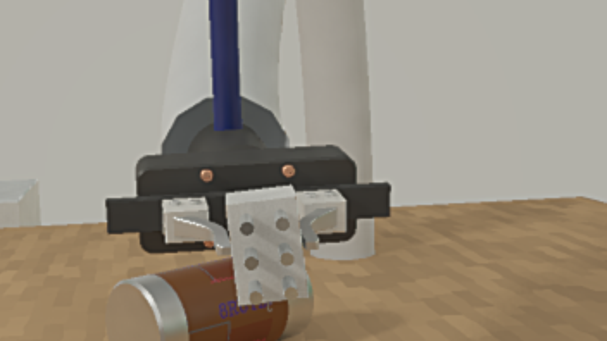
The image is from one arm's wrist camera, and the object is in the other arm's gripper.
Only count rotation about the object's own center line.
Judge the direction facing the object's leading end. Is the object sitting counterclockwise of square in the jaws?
yes
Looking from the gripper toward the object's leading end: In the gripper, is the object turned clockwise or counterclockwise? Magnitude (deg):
5 deg clockwise
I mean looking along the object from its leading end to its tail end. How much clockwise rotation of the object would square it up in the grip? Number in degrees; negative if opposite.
5
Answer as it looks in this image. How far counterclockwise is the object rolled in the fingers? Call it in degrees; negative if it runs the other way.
5
